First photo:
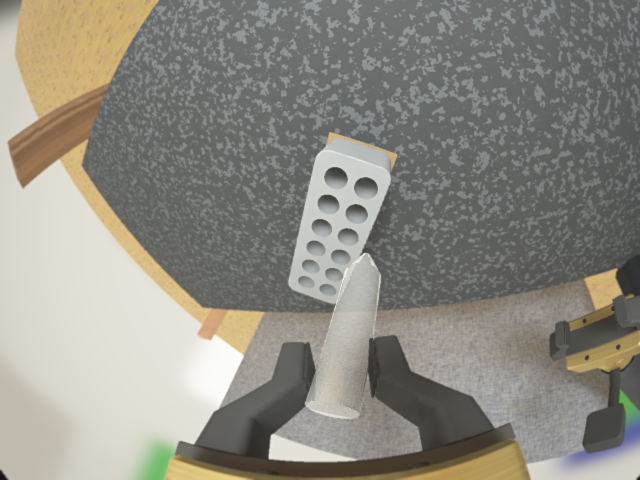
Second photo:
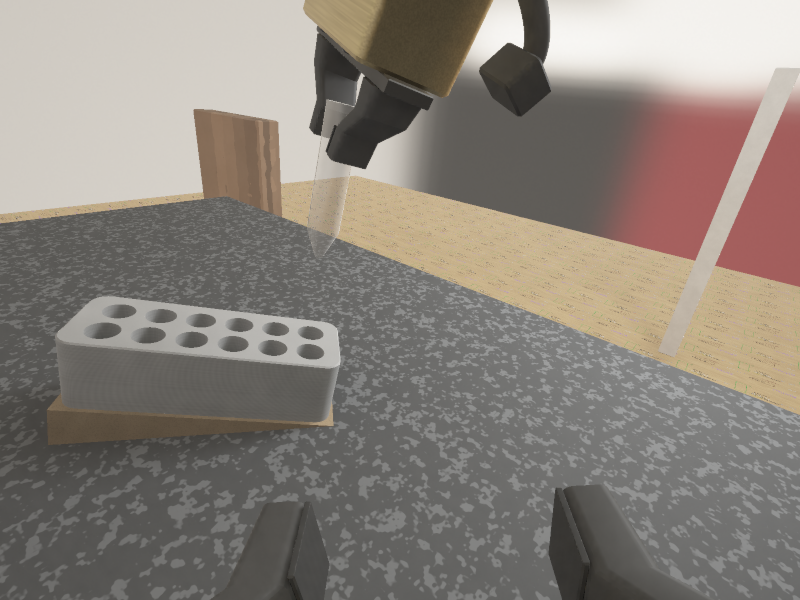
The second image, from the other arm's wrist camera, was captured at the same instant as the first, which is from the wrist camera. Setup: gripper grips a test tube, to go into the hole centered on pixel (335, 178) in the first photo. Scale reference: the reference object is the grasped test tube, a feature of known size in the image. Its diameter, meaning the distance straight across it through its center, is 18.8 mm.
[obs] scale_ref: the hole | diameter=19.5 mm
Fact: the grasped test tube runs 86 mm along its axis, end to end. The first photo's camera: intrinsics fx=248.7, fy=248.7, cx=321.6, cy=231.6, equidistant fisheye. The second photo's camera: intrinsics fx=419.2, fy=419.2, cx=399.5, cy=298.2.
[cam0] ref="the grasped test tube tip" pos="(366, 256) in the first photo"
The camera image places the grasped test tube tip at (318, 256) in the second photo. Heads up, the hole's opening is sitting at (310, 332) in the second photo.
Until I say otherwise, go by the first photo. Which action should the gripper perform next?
Move the test tube 36 mm left and 6 mm toward the camera. Then guide it straight in.
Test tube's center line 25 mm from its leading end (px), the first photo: (360, 287)
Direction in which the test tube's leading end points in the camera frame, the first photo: [0.25, -0.54, 0.81]
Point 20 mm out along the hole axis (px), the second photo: (314, 309)
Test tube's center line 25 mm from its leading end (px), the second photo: (325, 216)
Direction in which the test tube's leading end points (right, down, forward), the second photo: [-0.24, 0.89, 0.40]
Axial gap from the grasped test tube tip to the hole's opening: 75 mm
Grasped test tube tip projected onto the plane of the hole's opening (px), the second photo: (300, 359)
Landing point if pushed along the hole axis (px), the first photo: (375, 199)
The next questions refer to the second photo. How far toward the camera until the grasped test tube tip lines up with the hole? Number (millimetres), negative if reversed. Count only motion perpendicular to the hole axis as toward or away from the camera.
-36
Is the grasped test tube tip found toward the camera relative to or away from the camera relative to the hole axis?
Toward
